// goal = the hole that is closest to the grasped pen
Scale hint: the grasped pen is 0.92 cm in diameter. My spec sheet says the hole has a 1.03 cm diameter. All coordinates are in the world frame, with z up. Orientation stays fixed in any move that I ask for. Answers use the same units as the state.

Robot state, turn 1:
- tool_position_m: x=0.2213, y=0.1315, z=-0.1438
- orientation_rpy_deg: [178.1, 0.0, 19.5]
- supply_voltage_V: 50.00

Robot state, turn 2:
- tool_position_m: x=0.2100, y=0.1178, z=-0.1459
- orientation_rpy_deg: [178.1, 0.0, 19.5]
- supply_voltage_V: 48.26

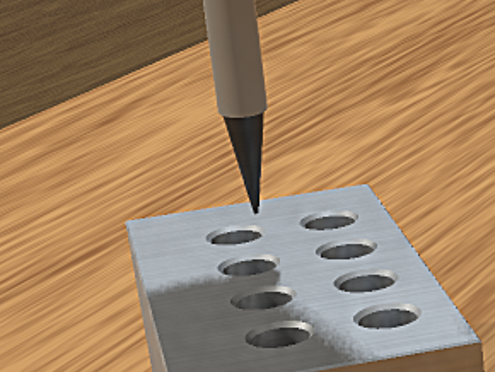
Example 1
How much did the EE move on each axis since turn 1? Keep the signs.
x=-0.0113, y=-0.0137, z=-0.0021
